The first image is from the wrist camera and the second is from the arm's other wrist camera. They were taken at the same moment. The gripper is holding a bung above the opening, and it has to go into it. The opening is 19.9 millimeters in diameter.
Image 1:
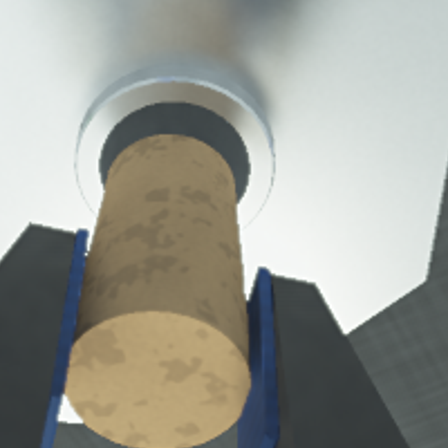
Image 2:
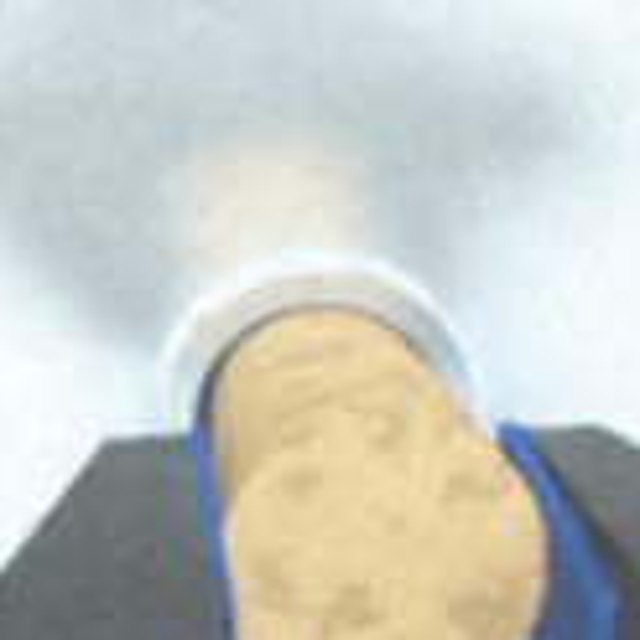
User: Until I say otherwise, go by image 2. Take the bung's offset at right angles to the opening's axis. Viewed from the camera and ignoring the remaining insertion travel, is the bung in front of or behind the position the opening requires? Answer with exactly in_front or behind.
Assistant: in_front
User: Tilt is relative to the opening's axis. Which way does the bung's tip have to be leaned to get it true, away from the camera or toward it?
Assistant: Toward
